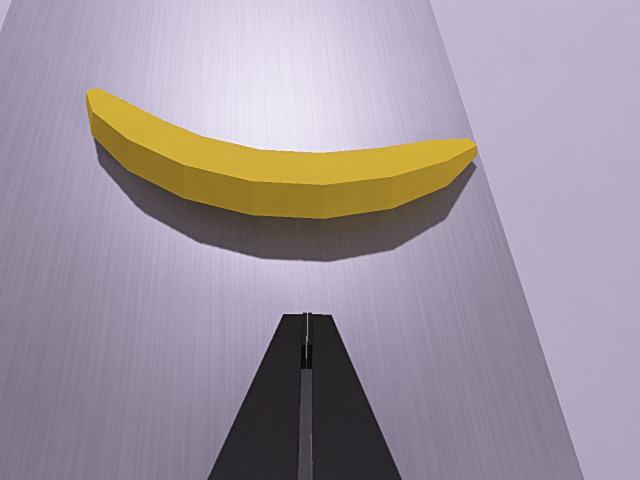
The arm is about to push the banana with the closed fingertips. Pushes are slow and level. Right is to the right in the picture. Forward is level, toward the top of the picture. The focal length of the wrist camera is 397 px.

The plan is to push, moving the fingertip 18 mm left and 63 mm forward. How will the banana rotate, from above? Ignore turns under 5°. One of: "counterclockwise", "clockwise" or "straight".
straight

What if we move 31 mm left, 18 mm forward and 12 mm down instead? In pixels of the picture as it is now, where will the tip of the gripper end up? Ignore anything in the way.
(230, 285)
